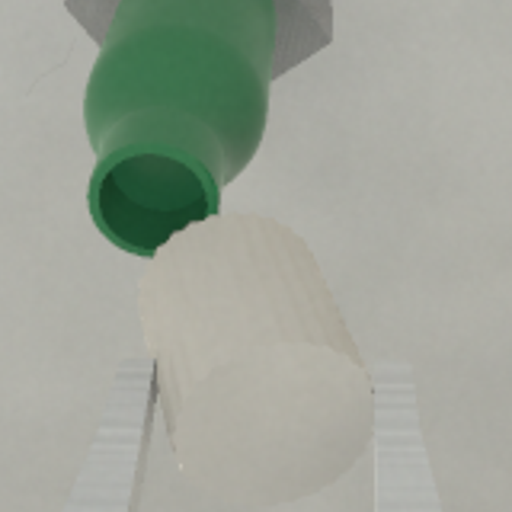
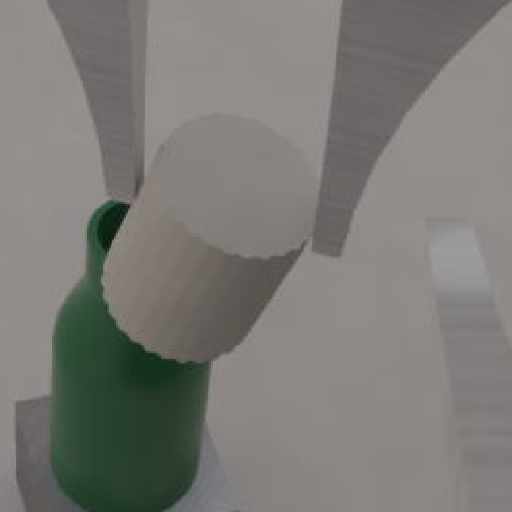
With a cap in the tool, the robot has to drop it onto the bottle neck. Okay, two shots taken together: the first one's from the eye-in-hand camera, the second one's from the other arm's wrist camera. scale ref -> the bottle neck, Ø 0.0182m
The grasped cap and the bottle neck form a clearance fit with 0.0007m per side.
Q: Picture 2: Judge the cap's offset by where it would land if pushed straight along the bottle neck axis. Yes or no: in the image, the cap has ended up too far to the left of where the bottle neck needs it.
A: No
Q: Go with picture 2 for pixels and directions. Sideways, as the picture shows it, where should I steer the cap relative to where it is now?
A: Further left
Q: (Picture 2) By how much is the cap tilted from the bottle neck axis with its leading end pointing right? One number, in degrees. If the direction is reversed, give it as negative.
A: -14
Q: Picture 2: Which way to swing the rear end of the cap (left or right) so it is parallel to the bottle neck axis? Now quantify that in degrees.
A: Left, 14 deg
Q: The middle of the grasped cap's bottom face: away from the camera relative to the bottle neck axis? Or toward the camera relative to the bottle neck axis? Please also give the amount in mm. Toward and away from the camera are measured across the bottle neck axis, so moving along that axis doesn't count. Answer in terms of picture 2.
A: Toward, 14.4 mm
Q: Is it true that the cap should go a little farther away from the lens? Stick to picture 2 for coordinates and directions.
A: Yes
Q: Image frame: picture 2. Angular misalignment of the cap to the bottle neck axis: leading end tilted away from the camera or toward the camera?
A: Away
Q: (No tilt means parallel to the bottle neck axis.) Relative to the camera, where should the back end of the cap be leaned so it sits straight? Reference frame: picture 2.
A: Away from the camera
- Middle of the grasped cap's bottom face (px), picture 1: (228, 292)
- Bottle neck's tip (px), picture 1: (152, 202)
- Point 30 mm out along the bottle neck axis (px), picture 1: (123, 331)
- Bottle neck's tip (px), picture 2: (142, 232)
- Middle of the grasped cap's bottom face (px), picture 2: (179, 291)
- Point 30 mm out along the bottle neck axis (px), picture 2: (152, 103)
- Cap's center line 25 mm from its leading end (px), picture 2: (230, 202)
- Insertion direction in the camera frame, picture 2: [-0.08, 0.69, 0.72]
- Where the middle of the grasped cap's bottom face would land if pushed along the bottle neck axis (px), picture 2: (177, 304)
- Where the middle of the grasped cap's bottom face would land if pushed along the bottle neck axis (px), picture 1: (230, 278)
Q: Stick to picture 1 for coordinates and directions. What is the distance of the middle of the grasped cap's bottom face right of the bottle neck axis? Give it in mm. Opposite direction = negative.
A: 12.3
